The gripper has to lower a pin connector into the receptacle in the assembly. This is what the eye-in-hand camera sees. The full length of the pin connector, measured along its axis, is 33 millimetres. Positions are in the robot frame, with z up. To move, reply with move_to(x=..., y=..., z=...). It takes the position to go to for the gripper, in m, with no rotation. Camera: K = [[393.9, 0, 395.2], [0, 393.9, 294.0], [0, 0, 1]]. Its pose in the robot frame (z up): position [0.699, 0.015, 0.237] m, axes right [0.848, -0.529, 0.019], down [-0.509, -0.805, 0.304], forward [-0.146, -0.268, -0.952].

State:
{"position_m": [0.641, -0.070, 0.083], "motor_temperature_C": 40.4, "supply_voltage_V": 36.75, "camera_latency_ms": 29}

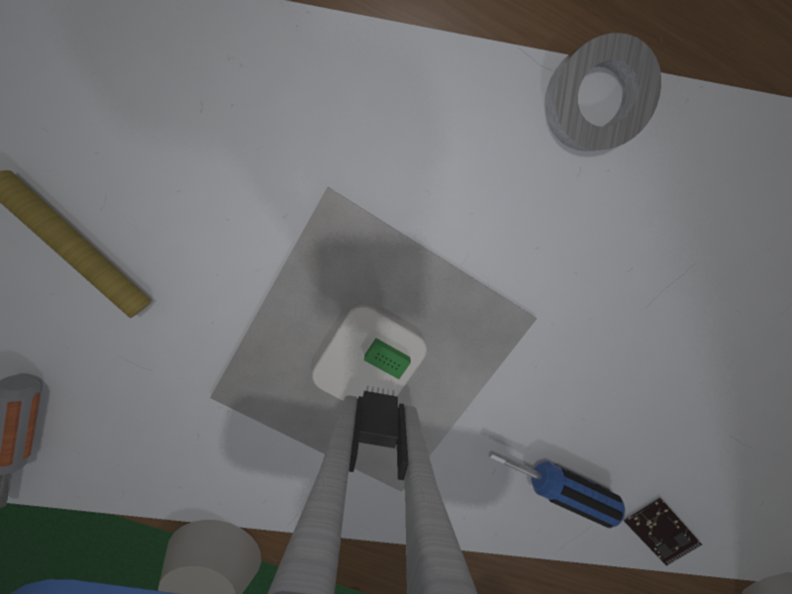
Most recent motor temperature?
40.4 C

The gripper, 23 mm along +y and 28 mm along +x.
move_to(x=0.669, y=-0.047, z=0.083)

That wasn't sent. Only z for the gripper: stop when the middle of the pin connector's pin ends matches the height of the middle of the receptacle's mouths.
move_to(x=0.641, y=-0.070, z=0.064)
